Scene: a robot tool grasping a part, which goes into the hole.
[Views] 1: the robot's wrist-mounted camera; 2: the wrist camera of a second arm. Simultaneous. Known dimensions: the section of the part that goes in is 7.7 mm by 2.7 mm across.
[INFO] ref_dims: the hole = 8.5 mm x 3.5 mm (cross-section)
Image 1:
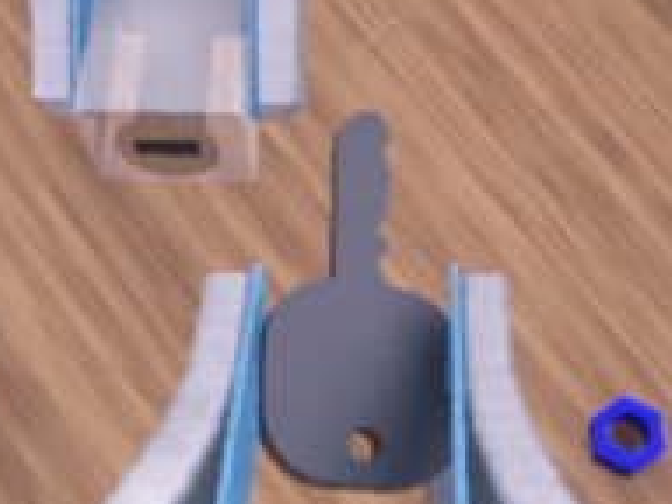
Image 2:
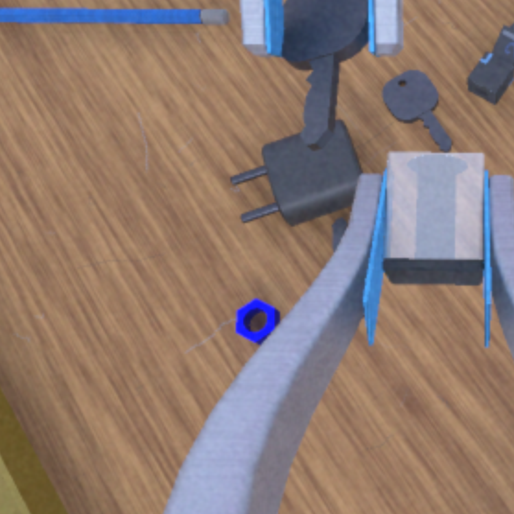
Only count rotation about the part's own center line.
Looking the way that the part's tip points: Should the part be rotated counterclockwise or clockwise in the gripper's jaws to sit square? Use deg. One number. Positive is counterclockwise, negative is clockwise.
21
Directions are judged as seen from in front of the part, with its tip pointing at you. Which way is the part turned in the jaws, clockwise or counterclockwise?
counterclockwise
